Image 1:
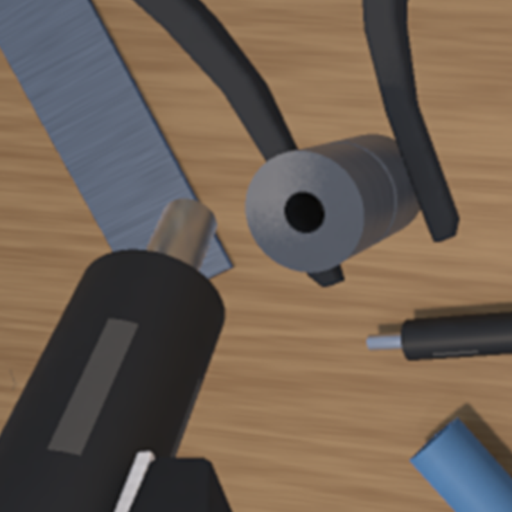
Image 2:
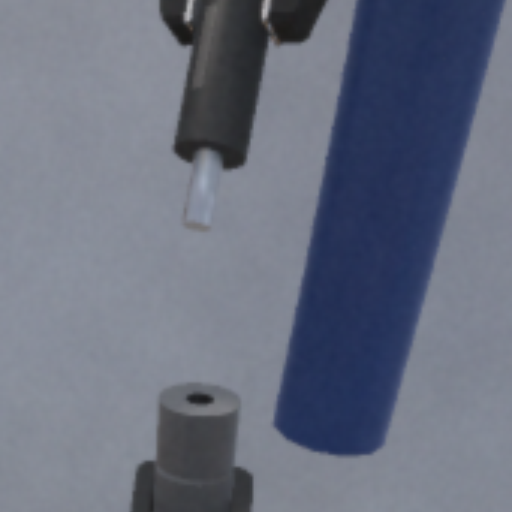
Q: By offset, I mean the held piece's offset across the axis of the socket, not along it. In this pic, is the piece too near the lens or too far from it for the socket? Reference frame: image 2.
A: Too near
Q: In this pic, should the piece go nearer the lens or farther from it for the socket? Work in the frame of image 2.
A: Farther
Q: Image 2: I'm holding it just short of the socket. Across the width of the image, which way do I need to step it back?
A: To the right.
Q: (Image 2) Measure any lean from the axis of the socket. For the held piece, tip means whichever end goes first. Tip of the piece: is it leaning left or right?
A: Left.
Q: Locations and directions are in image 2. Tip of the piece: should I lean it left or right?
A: Right.
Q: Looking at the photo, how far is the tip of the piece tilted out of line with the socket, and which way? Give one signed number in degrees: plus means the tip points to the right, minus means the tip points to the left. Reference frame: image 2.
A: -7°
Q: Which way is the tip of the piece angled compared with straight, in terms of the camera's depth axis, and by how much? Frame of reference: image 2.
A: Toward the camera, 30°
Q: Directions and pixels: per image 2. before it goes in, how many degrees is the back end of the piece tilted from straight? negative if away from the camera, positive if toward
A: -30°
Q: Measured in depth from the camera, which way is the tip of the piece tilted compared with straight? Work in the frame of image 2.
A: Toward the camera
